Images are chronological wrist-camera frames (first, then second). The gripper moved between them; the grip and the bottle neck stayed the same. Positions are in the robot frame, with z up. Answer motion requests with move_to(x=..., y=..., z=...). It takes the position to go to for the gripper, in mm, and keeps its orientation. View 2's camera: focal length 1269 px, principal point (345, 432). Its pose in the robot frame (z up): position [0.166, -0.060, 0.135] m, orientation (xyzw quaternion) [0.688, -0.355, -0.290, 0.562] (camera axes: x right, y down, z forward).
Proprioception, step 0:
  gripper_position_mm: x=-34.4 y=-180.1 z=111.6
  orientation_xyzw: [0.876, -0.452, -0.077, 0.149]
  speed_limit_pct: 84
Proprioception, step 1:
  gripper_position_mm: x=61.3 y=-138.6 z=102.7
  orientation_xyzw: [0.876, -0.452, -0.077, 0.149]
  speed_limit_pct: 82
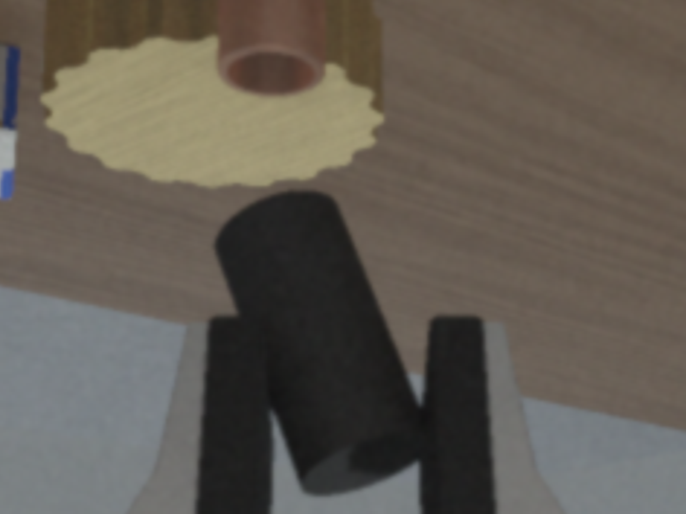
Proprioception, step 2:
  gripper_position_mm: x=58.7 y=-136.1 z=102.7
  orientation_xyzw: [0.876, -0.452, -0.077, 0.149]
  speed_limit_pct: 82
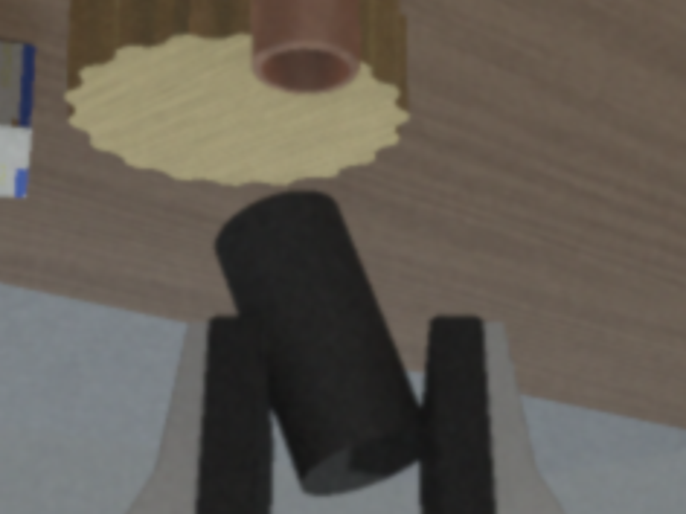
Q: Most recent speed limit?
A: 82%
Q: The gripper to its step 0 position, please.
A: move_to(x=-34.4, y=-180.1, z=111.6)
